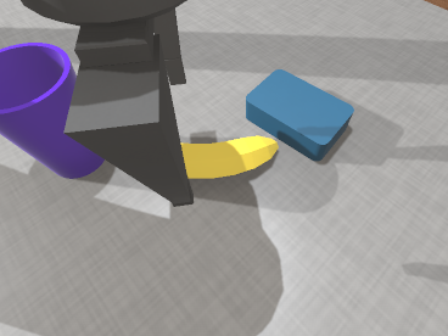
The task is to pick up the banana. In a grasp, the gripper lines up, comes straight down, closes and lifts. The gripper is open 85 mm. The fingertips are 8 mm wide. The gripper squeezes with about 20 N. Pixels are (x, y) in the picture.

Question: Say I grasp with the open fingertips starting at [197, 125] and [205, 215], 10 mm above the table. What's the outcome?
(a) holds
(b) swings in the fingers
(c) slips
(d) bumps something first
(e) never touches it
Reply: a
